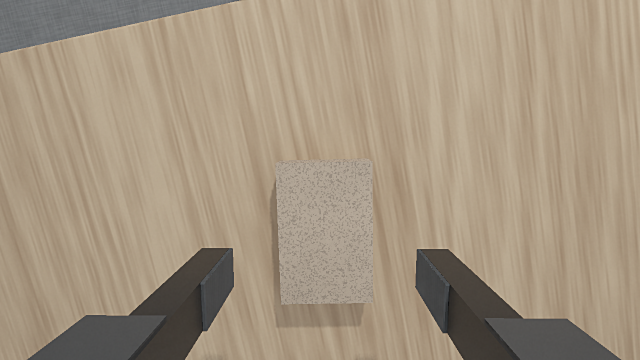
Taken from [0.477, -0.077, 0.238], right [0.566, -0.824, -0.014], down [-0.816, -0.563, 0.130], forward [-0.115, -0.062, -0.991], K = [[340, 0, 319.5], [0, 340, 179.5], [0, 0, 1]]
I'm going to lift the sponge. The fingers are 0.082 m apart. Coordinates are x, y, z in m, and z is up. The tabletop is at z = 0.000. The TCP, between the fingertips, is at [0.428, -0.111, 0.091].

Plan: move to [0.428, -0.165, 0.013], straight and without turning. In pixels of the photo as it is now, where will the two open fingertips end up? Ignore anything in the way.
[329, 267] and [449, 268]

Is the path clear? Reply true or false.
false

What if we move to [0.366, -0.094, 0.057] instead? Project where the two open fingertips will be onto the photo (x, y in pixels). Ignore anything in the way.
[166, 315] and [310, 316]

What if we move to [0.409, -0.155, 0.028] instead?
[301, 291] and [428, 291]

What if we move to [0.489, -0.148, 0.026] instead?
[363, 184] and [495, 185]

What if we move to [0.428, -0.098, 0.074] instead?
[221, 241] and [386, 241]

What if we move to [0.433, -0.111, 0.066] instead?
[251, 242] and [408, 242]

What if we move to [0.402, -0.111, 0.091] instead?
[203, 311] and [381, 313]

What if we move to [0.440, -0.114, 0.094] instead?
[252, 252] and [439, 253]

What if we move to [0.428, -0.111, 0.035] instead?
[257, 232] and [391, 233]
